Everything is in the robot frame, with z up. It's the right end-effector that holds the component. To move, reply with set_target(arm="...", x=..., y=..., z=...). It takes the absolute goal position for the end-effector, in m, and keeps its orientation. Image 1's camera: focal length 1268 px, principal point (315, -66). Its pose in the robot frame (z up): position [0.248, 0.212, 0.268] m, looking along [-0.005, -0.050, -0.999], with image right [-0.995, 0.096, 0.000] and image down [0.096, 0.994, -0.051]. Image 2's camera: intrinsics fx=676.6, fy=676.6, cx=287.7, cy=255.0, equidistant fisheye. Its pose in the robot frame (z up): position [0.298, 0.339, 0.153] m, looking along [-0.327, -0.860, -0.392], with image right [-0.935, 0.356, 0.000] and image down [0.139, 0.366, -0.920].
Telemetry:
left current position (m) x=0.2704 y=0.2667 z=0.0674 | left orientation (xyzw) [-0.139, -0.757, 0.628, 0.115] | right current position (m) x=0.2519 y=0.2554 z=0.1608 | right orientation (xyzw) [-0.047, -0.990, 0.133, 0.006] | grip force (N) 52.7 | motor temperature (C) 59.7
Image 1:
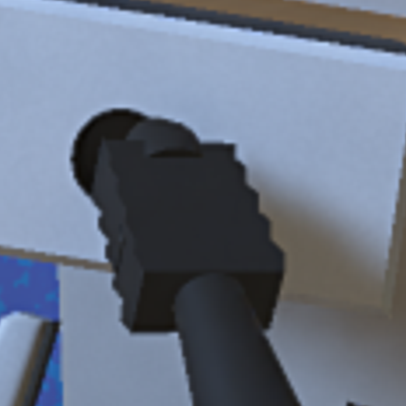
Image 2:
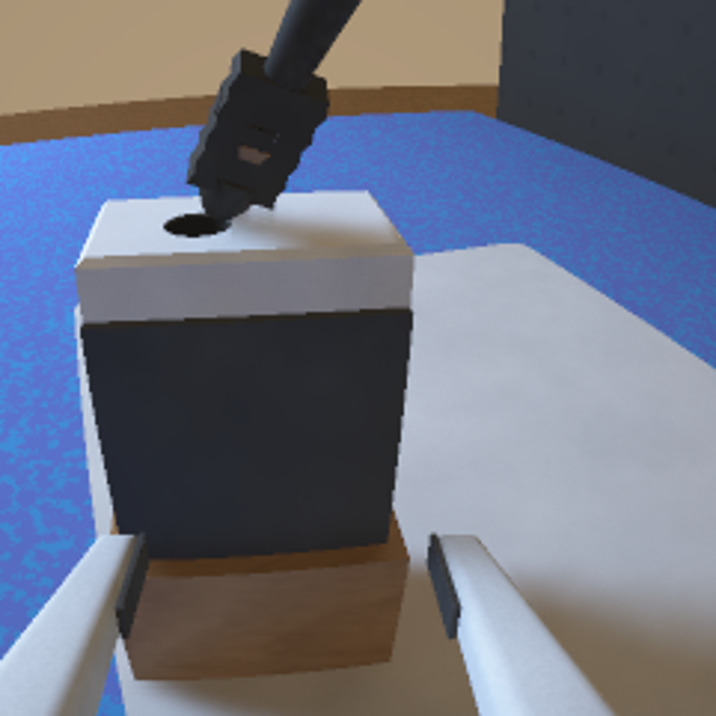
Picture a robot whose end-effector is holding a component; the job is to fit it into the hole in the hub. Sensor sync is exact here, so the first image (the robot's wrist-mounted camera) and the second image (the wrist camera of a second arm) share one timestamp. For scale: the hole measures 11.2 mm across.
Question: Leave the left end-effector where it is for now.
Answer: set_target(arm="left", x=0.2704, y=0.2667, z=0.0674)
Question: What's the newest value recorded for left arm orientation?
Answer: [-0.139, -0.757, 0.628, 0.115]
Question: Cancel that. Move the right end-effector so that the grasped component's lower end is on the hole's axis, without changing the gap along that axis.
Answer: set_target(arm="right", x=0.2563, y=0.2574, z=0.1608)
